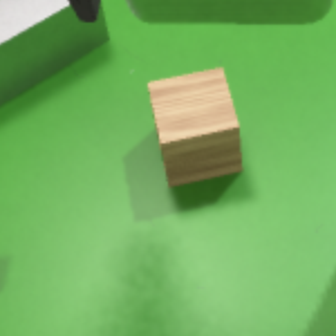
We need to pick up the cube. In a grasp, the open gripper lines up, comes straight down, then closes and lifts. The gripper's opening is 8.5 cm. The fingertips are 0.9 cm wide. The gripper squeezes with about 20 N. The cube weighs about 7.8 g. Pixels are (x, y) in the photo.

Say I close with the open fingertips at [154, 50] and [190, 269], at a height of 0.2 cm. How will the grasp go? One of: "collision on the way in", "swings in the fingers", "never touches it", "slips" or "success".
success
